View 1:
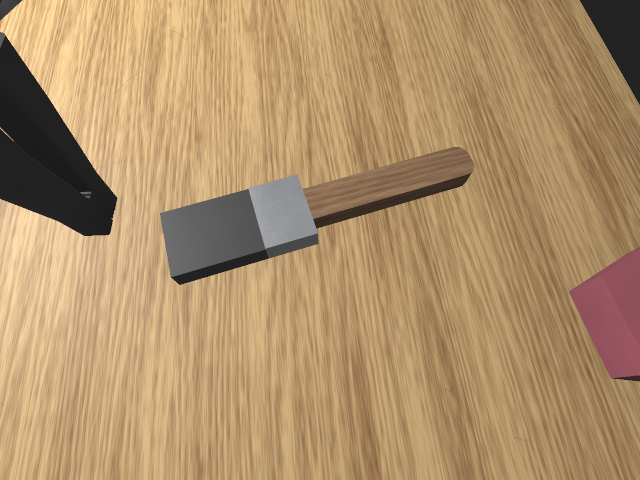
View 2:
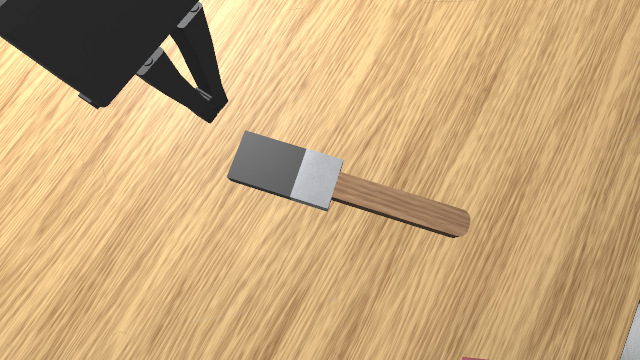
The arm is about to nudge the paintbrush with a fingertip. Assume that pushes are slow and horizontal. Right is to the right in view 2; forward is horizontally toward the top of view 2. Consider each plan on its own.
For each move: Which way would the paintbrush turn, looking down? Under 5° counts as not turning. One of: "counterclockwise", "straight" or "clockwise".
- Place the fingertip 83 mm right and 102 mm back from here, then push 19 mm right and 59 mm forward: counterclockwise
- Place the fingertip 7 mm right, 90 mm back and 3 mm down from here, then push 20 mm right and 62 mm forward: clockwise
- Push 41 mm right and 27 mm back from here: straight
